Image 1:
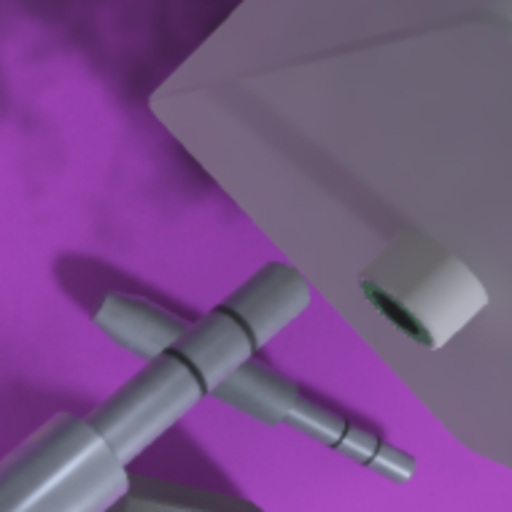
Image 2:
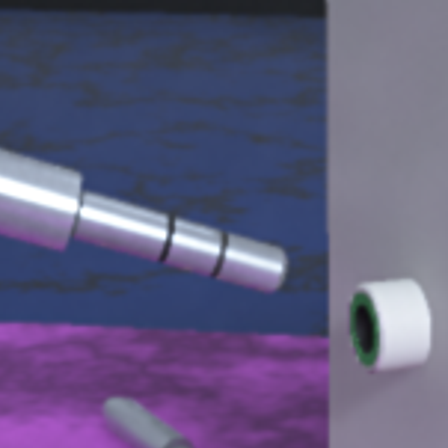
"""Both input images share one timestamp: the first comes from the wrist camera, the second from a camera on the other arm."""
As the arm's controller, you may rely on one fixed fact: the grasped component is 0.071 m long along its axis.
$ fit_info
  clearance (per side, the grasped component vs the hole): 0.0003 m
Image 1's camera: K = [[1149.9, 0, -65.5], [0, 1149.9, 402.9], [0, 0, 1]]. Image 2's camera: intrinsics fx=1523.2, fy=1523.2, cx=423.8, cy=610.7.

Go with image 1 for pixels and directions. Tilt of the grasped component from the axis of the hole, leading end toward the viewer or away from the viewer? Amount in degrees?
21° away

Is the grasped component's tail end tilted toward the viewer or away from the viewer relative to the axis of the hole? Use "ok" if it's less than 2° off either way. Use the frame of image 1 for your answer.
Toward

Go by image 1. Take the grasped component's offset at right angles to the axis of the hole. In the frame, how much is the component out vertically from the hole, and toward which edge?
10 mm, toward the top edge

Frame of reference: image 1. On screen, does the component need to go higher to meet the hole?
No

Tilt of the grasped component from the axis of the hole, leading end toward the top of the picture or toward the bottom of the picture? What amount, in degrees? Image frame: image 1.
2° down

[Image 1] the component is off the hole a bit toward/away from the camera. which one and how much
toward, 10 mm

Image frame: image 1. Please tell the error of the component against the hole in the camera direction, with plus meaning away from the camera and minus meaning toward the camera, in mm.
-10 mm

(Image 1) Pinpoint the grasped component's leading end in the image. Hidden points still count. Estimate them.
(291, 280)

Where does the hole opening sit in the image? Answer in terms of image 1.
(395, 312)

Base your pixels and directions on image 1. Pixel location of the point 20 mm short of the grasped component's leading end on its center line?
(160, 392)

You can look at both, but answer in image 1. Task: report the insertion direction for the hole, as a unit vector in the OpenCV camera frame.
[0.70, -0.70, -0.10]

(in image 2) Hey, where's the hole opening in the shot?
(364, 329)

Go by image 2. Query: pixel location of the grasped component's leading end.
(281, 272)

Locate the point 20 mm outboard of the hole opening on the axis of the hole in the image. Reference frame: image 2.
(226, 346)

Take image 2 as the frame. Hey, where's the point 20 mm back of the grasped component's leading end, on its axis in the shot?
(143, 233)

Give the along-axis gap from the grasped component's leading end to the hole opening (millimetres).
7

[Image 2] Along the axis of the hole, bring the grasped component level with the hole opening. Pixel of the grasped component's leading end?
(327, 267)

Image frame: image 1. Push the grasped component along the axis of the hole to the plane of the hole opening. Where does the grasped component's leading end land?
(339, 233)

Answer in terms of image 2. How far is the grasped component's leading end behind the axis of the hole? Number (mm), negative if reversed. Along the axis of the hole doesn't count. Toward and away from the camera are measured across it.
+11

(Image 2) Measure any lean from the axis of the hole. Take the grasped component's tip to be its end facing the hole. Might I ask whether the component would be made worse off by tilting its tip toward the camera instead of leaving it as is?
Yes

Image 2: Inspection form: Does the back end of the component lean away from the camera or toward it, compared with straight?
The back end leans 4° away from the camera.
